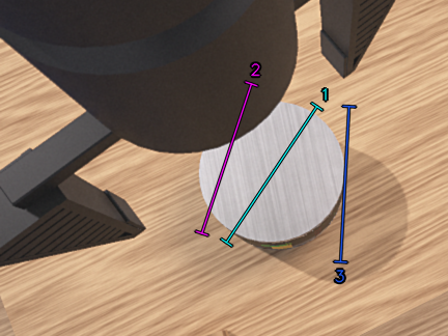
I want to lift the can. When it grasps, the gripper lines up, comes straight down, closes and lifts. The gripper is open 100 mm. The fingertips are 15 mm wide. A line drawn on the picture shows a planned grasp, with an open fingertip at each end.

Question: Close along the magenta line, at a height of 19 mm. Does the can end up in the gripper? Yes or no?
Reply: No
